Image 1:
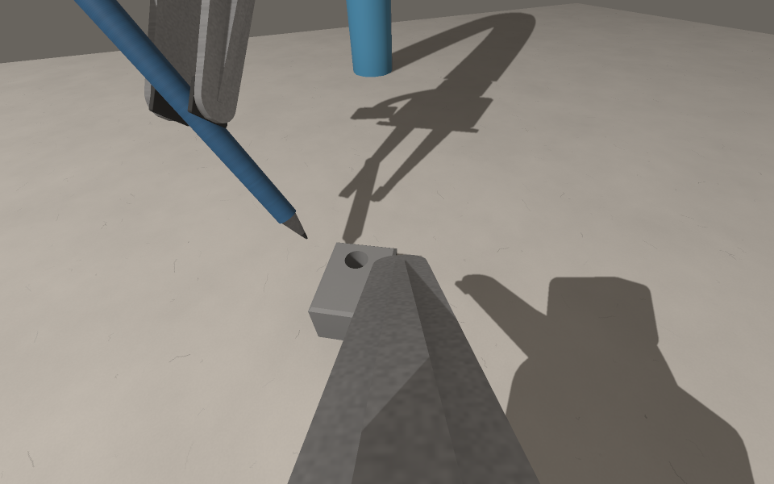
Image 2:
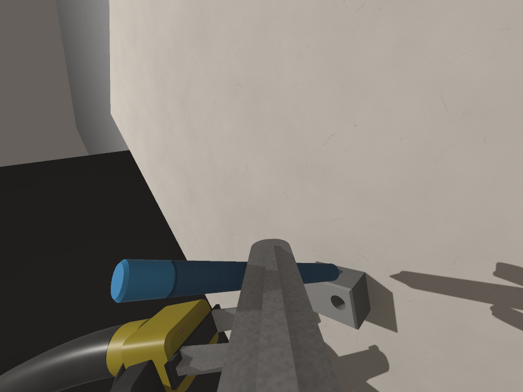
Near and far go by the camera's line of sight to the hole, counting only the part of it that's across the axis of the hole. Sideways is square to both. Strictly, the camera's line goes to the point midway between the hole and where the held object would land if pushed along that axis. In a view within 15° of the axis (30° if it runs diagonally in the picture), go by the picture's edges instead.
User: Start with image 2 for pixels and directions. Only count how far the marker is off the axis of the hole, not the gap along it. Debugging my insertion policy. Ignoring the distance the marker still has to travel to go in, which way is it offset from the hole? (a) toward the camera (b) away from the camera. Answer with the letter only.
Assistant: a
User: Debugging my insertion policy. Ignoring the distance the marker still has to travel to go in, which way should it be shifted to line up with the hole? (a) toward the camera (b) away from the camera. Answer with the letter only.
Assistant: b
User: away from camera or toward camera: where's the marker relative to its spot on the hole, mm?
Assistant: toward camera, 30 mm
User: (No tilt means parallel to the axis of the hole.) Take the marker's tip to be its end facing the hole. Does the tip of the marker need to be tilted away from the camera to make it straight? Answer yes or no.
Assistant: no
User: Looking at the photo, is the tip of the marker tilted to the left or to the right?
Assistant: To the right.
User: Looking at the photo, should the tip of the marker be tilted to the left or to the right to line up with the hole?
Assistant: To the left.
